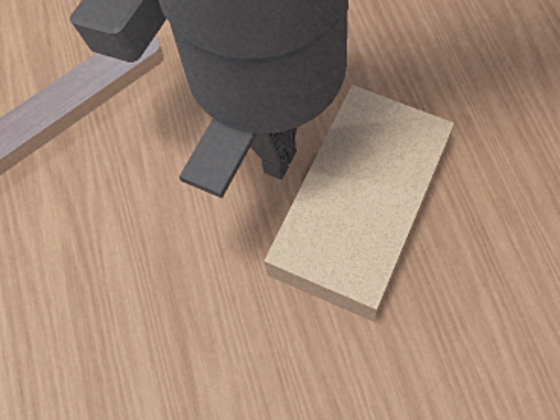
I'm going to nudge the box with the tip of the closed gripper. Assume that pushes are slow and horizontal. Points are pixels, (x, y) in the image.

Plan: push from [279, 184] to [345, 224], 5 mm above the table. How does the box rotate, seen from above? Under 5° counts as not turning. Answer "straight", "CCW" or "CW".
CCW
